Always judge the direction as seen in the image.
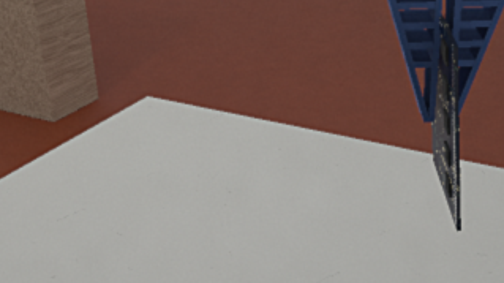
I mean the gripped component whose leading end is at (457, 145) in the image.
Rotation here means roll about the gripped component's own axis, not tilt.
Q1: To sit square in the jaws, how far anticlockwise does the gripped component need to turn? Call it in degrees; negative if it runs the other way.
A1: -5.3

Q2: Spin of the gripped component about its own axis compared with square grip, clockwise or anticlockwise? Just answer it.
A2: Anticlockwise
